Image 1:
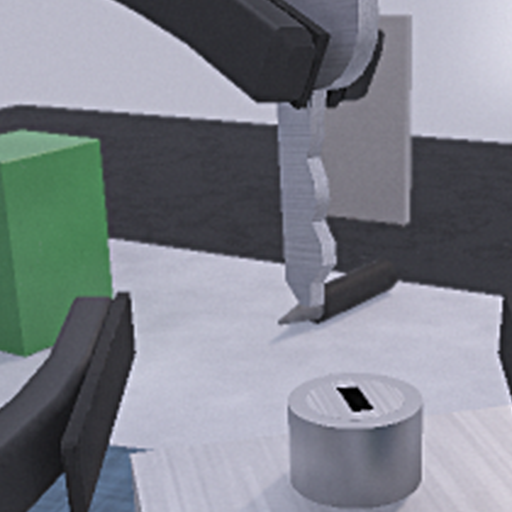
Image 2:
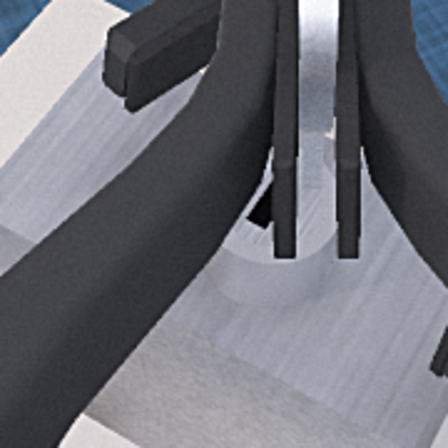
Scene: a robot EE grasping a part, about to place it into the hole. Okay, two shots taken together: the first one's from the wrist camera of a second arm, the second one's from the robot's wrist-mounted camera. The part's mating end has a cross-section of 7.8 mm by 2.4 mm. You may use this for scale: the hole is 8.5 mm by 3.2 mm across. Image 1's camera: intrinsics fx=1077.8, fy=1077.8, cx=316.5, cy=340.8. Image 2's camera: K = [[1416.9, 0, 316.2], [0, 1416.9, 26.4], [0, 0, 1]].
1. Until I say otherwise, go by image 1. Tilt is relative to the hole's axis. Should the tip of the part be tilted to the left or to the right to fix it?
The tip should be tilted to the left.

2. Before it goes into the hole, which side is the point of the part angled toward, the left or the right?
It's angled toward the right.

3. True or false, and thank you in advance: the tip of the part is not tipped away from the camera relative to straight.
True

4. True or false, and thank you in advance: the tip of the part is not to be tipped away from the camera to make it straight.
False

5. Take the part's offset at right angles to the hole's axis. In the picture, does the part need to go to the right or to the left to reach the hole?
It needs to go to the right.

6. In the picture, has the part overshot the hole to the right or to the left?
It has overshot to the left.

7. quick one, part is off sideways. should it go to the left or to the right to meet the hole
to the right
